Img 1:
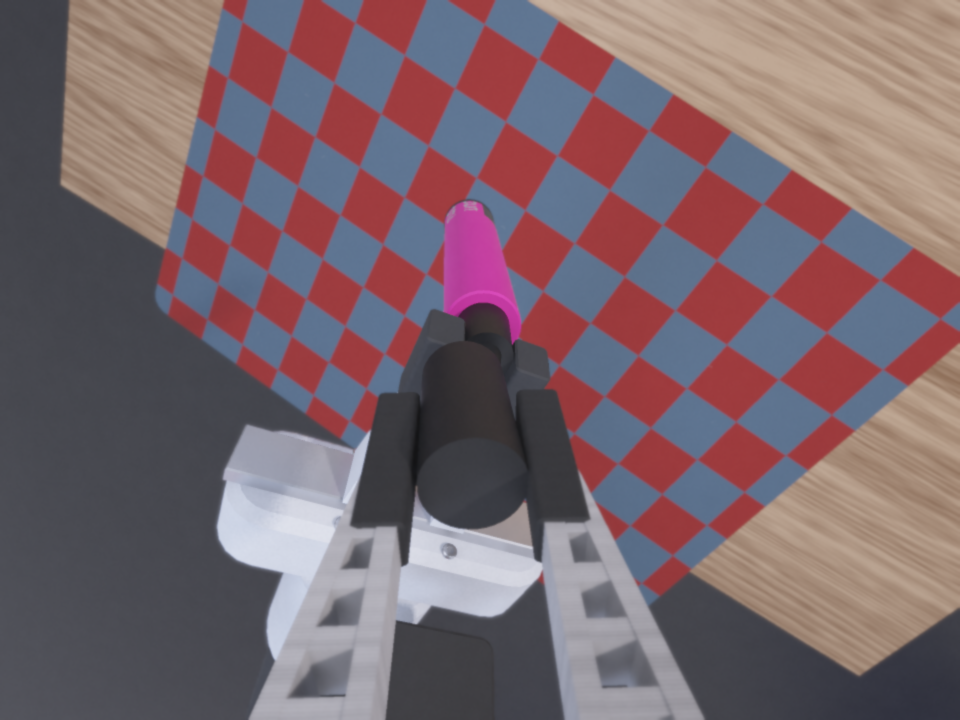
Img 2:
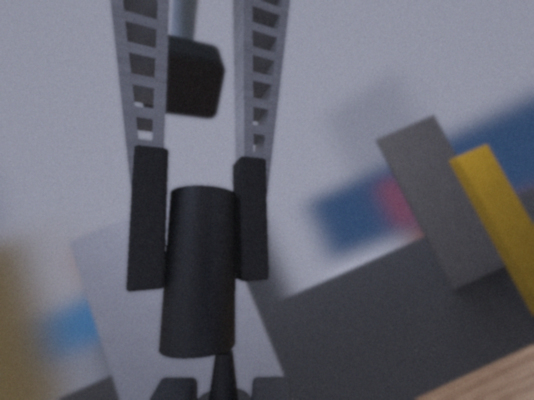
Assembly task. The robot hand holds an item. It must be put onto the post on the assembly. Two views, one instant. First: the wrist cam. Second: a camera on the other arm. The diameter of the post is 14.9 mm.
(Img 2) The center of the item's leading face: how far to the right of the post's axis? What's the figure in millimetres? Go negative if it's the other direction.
-6.3
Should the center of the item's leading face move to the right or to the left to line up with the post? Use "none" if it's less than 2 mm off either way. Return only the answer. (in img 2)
right
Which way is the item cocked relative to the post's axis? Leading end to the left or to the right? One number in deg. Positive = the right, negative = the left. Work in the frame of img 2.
0
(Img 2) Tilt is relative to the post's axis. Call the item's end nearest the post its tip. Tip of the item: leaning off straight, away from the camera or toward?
Toward
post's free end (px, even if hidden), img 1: (489, 379)
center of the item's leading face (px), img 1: (462, 377)
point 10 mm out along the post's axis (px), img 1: (492, 403)
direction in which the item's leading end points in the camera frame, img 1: [-0.07, -0.43, 0.90]
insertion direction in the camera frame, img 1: [-0.05, -0.50, 0.87]
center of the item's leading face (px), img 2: (198, 347)
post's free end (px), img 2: (224, 351)
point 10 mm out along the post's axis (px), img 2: (224, 309)
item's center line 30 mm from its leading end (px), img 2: (202, 226)
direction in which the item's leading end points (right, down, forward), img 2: [0.02, 0.97, -0.26]
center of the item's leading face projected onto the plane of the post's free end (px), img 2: (198, 353)
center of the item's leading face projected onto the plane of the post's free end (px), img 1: (462, 374)
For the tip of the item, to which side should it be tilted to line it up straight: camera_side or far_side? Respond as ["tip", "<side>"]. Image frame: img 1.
["tip", "camera_side"]
